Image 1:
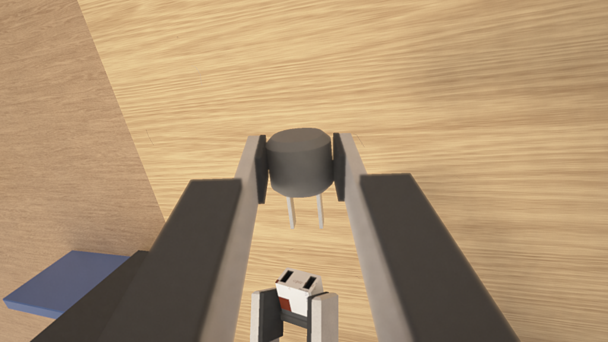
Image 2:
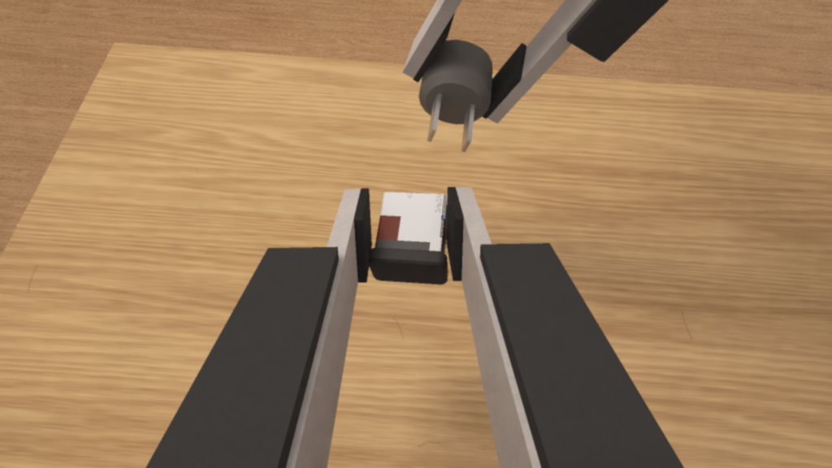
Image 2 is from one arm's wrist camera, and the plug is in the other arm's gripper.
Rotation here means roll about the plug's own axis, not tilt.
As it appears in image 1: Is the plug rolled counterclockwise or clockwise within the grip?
clockwise

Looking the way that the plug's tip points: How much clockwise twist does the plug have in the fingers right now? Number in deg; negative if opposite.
9
